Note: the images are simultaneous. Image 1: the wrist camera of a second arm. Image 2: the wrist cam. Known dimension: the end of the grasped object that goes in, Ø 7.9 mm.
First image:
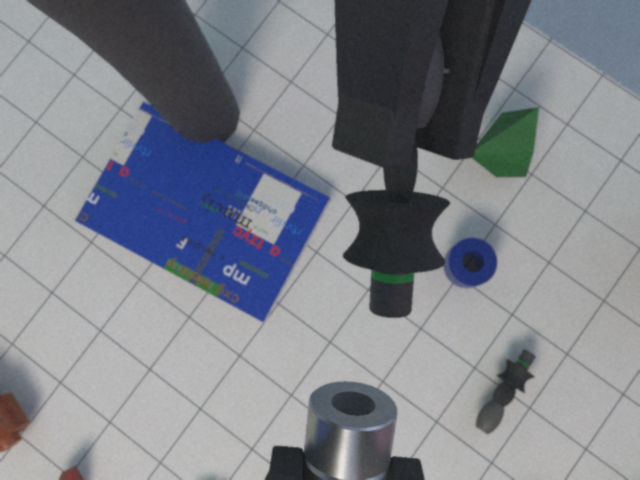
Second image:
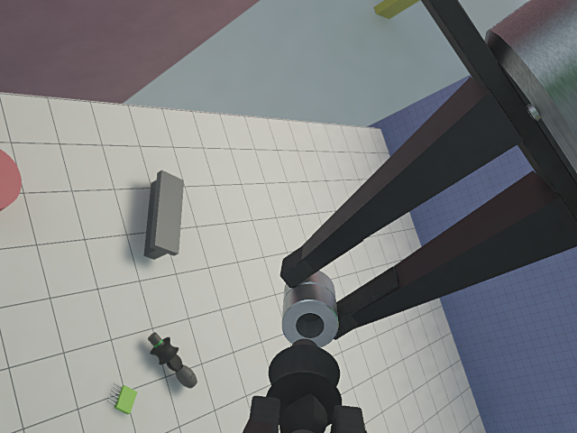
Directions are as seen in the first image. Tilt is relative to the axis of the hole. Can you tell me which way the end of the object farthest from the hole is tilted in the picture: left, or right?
Left

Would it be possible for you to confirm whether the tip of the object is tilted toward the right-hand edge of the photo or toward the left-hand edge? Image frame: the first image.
It is tilted toward the right-hand edge.

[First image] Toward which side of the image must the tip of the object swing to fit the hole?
Left

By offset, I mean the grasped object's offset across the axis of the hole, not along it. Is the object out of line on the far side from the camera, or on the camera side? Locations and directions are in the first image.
On the camera side, 1 mm.

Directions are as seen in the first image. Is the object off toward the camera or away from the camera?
toward the camera

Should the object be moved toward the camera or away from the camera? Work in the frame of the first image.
away from the camera

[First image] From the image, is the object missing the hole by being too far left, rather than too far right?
No

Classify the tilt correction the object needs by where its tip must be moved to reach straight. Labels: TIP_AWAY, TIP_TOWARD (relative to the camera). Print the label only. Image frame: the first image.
TIP_AWAY

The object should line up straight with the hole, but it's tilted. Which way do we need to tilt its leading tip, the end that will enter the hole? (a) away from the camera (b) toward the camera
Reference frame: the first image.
a
